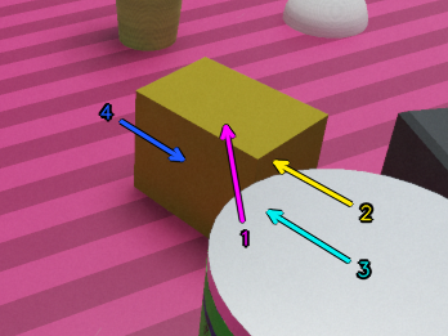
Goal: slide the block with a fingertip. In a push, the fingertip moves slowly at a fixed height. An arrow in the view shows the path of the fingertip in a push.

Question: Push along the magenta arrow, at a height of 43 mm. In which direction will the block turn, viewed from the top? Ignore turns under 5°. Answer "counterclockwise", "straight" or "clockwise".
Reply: counterclockwise
